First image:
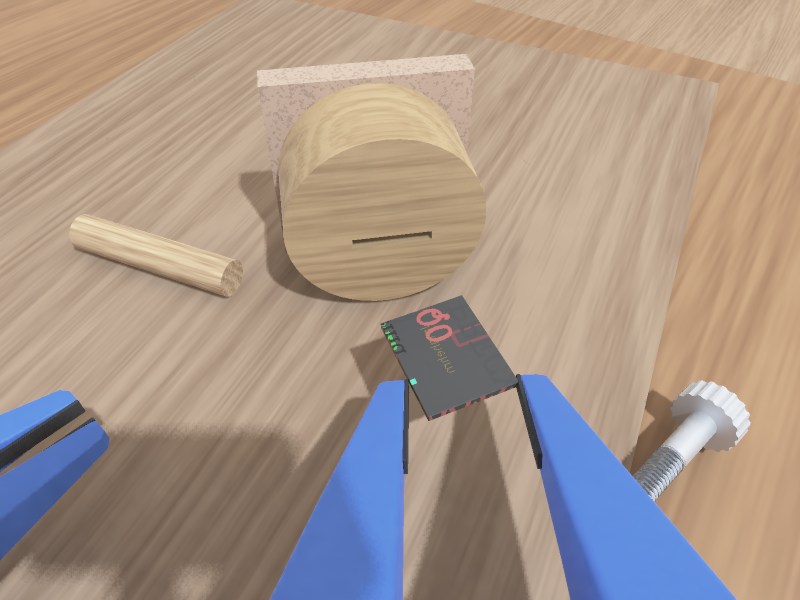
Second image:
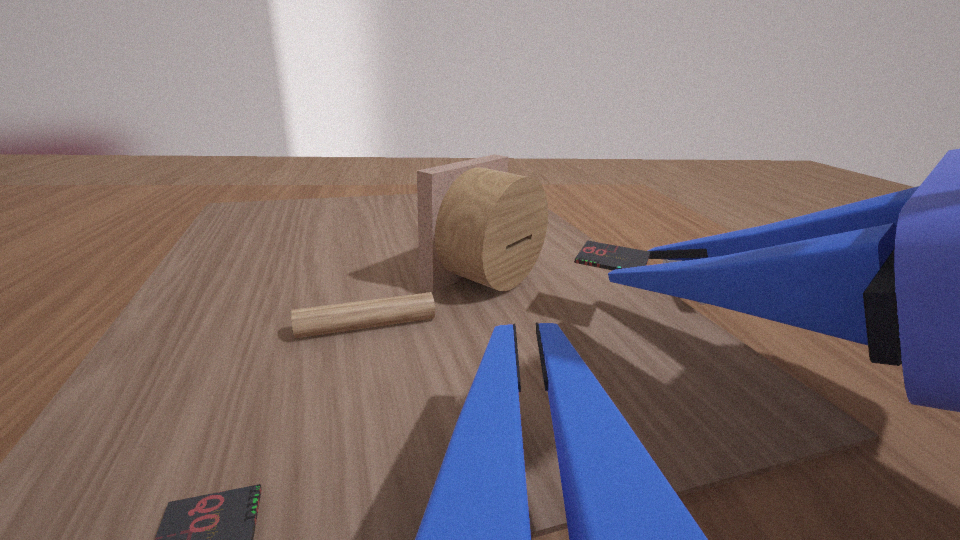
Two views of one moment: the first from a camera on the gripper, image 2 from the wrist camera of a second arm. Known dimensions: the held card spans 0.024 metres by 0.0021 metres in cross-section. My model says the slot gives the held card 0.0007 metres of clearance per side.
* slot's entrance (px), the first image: (392, 239)
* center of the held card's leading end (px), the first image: (421, 311)
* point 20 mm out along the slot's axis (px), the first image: (403, 284)
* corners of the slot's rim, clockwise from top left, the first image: (352, 240), (432, 231), (431, 239), (352, 248)
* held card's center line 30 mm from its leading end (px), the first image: (470, 395)
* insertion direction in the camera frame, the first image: [-0.17, -0.71, 0.68]
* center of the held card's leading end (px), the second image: (580, 251)
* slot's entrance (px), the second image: (519, 242)
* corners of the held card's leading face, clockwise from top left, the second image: (587, 240), (586, 243), (573, 262), (574, 258)
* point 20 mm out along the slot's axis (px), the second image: (551, 252)
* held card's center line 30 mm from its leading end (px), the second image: (642, 262)
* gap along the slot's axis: 36 mm
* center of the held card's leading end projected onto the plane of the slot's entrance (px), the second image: (521, 234)
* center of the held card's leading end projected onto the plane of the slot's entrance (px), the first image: (398, 228)
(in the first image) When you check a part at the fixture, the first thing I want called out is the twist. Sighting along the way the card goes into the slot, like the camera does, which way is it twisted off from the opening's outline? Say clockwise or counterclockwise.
counterclockwise
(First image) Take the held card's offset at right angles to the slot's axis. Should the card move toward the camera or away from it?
away
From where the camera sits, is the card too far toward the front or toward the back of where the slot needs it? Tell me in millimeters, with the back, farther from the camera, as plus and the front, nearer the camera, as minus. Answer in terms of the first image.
-4 mm
